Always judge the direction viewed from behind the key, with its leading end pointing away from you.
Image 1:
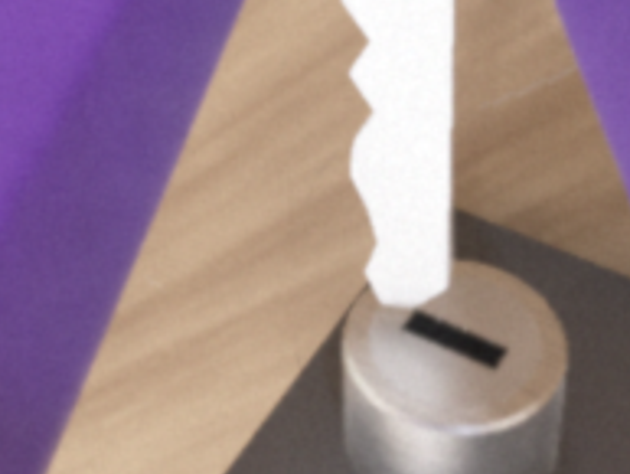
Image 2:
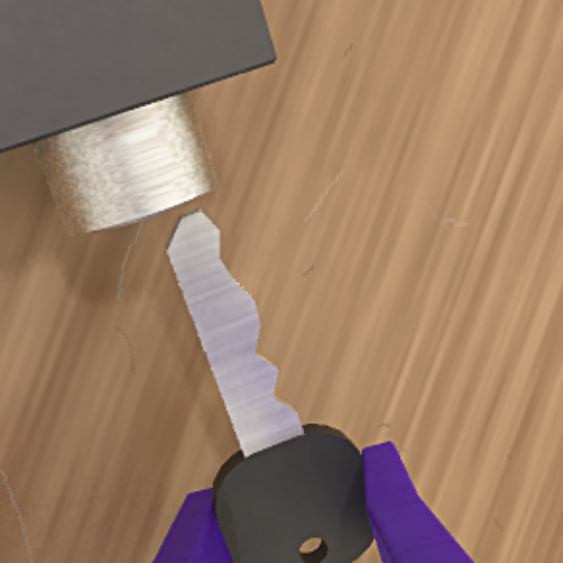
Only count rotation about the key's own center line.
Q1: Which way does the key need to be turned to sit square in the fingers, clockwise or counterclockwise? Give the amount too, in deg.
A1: Counterclockwise, 15°
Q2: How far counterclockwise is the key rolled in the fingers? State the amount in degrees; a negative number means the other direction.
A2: -15
